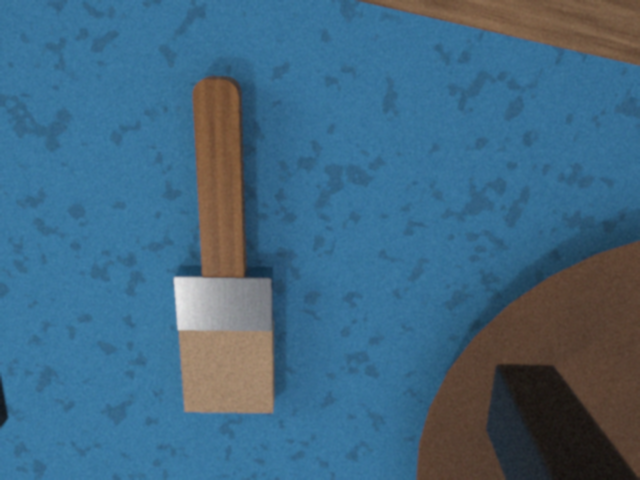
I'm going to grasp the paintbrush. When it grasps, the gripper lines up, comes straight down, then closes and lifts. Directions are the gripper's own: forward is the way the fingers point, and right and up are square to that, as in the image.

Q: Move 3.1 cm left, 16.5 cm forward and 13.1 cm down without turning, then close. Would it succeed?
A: No.

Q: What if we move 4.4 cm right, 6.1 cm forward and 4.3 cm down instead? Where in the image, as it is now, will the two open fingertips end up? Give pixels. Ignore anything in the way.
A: (288, 396) and (572, 403)

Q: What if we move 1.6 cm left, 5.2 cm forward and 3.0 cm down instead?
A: (51, 368) and (361, 376)
